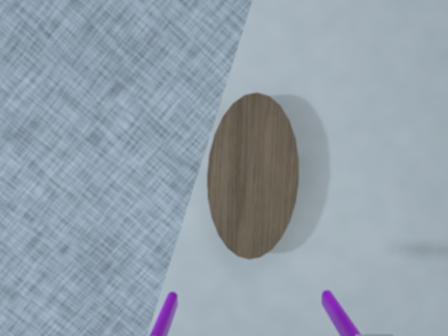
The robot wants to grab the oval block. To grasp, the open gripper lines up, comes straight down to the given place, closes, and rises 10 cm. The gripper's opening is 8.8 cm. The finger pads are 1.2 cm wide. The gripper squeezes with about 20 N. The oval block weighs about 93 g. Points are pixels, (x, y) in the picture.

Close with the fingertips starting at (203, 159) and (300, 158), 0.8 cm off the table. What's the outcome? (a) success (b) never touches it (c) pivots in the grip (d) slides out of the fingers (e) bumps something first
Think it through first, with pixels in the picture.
Way in: clear.
The fingers overlap it by 0.8 cm from their tips.
Width at the pads: 7.9 cm
Once gripped, the pads press on it about 5° from head-on.
Weight: about 93 g
Center of mass: (252, 177), 1.7 cm horizontally from the middle of where it's gripped
The pads can hold that.
Answer: a
